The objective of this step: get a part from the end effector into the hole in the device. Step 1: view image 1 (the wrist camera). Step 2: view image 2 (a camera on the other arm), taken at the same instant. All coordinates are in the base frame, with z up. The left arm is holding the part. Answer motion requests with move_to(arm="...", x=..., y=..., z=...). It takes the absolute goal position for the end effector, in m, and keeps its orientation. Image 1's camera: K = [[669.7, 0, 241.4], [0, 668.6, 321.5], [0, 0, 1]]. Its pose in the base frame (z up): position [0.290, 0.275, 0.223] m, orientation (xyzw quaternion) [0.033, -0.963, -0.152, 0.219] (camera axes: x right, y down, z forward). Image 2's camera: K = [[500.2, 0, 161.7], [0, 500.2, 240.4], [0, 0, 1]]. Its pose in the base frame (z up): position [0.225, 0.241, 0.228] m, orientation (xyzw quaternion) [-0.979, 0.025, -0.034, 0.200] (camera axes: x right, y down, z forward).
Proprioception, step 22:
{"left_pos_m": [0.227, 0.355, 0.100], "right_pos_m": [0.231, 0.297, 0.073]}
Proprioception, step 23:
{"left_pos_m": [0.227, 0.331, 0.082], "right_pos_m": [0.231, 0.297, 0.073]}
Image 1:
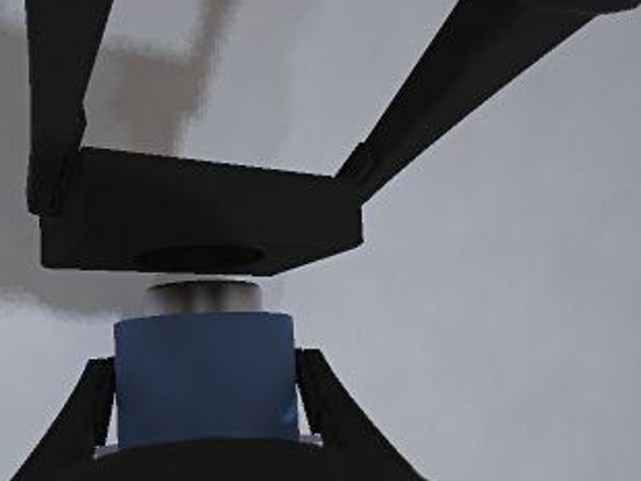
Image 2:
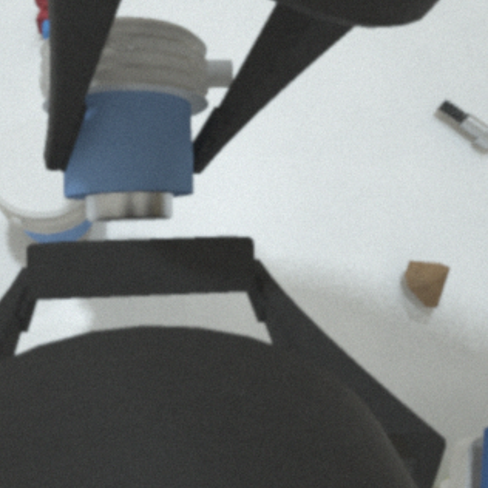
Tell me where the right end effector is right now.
[0.231, 0.297, 0.073]

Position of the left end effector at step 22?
[0.227, 0.355, 0.100]

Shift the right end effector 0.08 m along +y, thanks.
move_to(arm="right", x=0.231, y=0.377, z=0.073)
